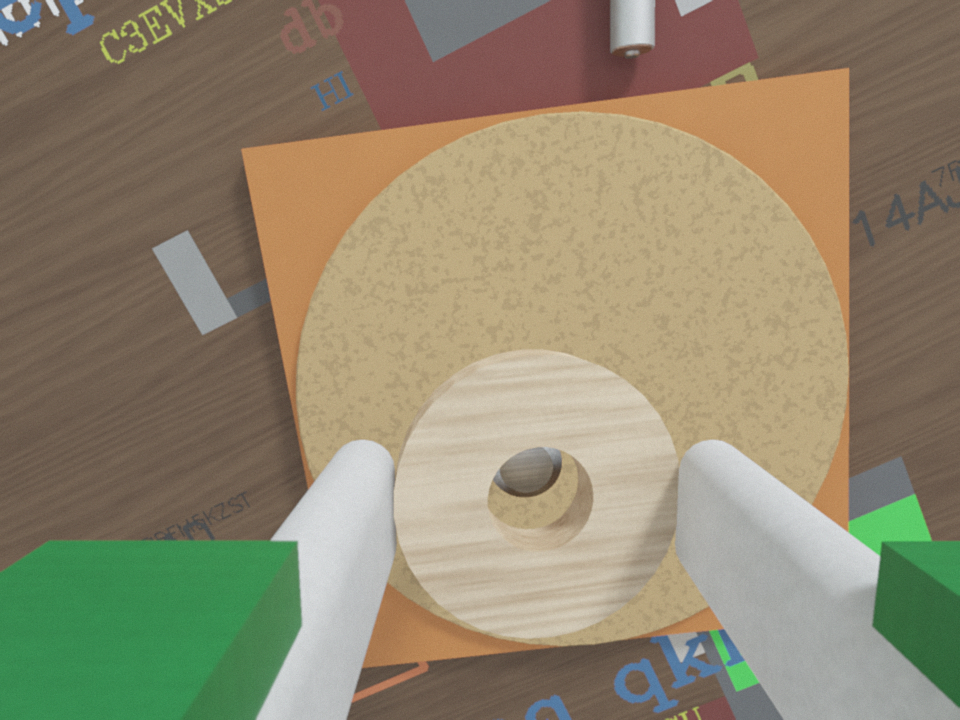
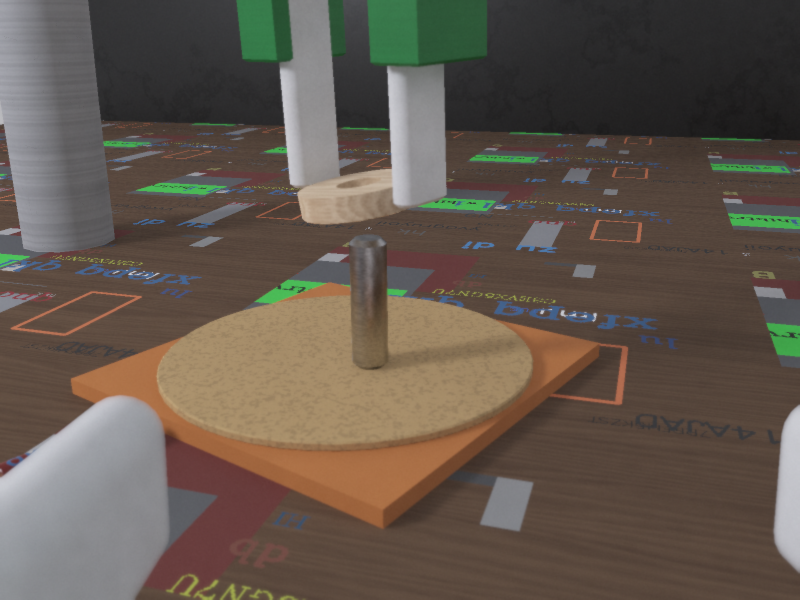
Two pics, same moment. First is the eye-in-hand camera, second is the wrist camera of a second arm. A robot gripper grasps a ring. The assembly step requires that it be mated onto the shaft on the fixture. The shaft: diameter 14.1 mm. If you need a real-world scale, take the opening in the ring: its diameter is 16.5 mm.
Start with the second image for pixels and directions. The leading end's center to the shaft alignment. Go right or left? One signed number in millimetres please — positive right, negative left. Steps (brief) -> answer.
Leading end at (363, 207), shaft at (367, 237)
Gap along the axis ≈ 11.8 mm
Pushed straight on, it lands at (363, 238)
Its miss has a component of 3.9 px left
Scale that way ≈ 2.71 px/mm
Offset = 3.9 / 2.71 = 1.4 mm
Answer: +1.4
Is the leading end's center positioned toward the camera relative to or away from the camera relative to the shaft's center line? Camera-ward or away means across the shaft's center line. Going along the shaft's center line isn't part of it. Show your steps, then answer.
The second image: leading end at (363, 207), shaft at (367, 237)
The first image: leading end at (529, 481), shaft at (526, 467)
Let g be the gap along the axis, d the offset away from the second image's camera, and s the offset to the right in the second image
s ≈ -1.4 mm
In the second image it looks 11.0 mm out along the axis: 0.97 g + 0.24 d = 11.0
In the first image it looks 2.5 mm out along the axis: 0.38 g + 0.76 d + 0.53 s = 2.5
Solving: g = 11.7 mm, d = -1.6 mm
Answer: toward
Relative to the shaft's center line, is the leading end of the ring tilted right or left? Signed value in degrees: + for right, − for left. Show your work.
Leading end at (363, 207)
10 mm back along its center line: (358, 180)
If it were straight, that would be at (362, 180)
The difference has a component of 4.2 px left
At about 2.78 px/mm, that's 4.2 / 2.78 = 1.5 mm
Its back end leans asin(1.5 / 10) = 9° that way, so its leading end points right
Answer: +9
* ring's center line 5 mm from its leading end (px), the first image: (535, 491)
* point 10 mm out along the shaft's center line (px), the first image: (530, 489)
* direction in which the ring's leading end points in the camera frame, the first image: [-0.11, -0.10, 0.99]
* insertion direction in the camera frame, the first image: [0.00, -0.21, 0.98]
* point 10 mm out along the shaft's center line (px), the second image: (367, 211)
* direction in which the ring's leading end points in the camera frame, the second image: [0.16, 0.94, 0.31]
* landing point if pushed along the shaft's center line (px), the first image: (525, 456)
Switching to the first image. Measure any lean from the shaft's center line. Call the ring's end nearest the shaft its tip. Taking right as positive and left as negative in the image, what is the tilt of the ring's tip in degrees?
-7°
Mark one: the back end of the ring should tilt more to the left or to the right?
left
